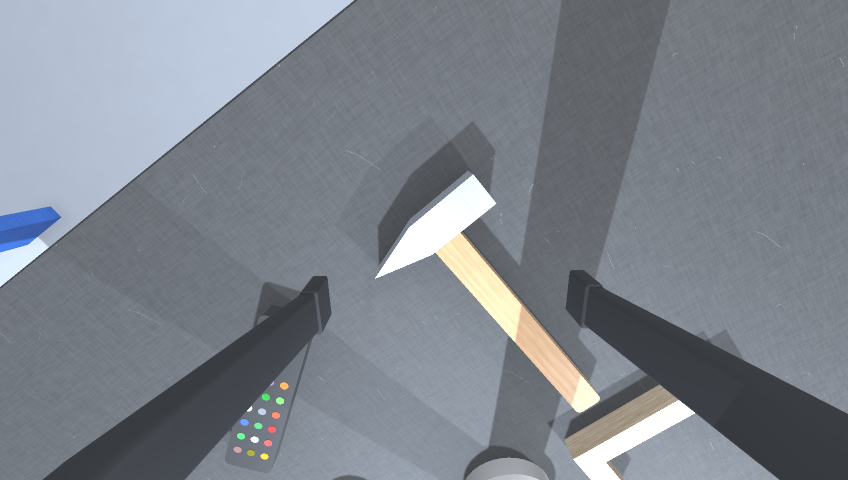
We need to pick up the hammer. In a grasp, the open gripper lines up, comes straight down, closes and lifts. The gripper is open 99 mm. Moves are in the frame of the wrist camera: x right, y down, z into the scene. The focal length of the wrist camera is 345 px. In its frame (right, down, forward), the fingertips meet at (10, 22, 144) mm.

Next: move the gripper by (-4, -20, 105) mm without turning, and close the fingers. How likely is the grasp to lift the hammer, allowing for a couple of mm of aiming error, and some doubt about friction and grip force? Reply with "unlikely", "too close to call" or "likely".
too close to call

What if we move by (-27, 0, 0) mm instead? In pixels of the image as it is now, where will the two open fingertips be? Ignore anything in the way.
(264, 295) and (501, 290)

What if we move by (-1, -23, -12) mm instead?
(318, 240) and (577, 234)
